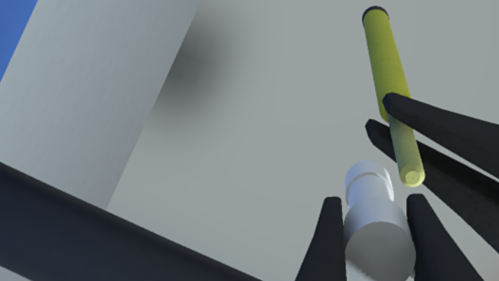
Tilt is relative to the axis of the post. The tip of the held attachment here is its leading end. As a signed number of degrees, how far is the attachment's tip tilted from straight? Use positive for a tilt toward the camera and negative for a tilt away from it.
-11°

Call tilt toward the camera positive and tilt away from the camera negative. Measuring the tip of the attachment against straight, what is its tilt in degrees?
-11°

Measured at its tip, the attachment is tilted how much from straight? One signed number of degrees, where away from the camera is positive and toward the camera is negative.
+11°

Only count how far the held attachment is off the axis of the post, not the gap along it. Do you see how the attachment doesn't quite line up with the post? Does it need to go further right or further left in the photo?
It needs to go further right.

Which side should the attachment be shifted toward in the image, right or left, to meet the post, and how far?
Right, 9.3 mm
